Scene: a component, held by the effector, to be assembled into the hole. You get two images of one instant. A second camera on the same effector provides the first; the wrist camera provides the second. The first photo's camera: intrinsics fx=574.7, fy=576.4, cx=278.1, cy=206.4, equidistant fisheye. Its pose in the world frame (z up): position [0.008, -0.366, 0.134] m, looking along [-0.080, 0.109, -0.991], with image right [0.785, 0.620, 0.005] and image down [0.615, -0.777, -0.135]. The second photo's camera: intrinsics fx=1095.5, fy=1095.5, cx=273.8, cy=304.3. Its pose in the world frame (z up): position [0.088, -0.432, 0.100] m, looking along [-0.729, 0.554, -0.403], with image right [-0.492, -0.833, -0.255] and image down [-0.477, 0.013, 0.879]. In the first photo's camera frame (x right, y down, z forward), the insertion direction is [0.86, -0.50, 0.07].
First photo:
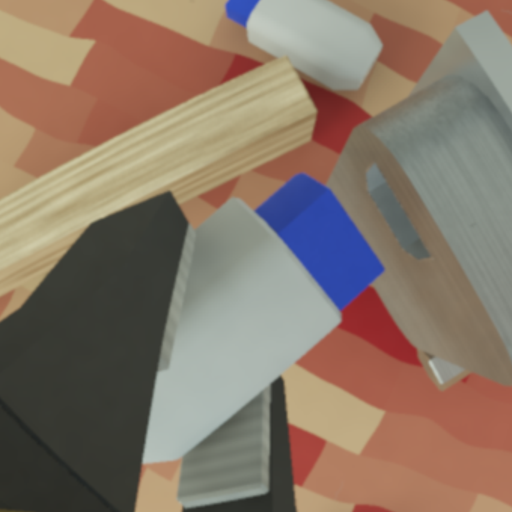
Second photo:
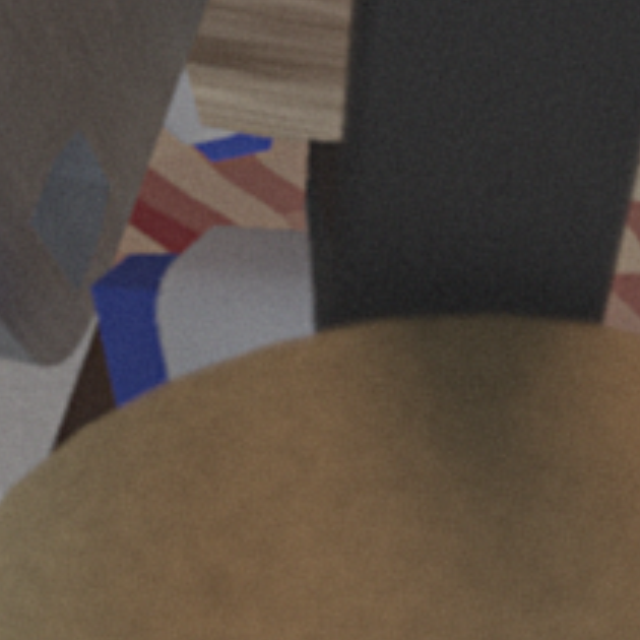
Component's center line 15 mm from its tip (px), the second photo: (259,334)
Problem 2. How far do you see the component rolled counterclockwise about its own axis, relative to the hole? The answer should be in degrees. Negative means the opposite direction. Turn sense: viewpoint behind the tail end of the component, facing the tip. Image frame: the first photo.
-34
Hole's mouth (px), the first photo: (394,215)
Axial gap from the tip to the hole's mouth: 9.3 mm
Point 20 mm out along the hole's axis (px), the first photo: (282,282)
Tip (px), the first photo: (336,214)
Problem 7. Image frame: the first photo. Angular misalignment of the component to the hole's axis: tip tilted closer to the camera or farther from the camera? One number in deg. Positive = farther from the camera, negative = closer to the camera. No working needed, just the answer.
0
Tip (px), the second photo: (134,321)
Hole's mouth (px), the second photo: (75,207)
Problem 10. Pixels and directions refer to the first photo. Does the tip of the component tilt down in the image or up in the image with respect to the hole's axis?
Up
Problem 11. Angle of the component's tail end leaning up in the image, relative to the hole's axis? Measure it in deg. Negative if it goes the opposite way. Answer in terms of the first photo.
-11
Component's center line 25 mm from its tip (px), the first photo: (195,337)
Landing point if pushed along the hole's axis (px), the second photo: (56,307)
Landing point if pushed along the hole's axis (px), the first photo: (393,180)
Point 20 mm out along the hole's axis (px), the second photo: (247,233)
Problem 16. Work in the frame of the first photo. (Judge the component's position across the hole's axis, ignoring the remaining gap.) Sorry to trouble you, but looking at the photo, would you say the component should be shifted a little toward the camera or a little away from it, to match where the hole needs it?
away
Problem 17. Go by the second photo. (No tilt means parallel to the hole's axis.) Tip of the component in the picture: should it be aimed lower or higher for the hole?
higher
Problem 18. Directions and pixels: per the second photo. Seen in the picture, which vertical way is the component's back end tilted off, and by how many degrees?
Up, 4°
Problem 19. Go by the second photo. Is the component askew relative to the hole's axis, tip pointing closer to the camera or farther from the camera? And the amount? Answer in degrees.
Farther, 10°
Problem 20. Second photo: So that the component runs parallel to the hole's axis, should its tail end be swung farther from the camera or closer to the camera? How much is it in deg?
Farther, 10°
